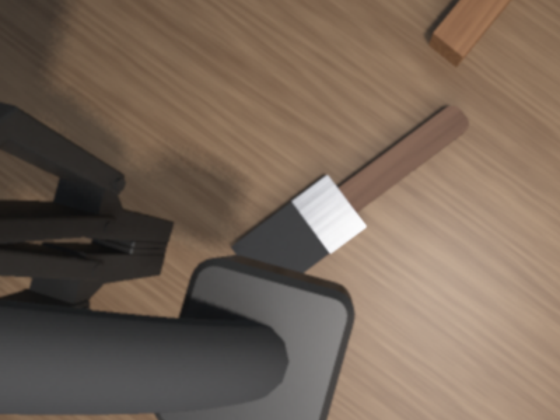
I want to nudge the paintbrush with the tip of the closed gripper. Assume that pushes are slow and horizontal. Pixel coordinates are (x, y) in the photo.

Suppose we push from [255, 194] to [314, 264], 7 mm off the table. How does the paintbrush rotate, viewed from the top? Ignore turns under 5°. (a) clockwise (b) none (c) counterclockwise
c
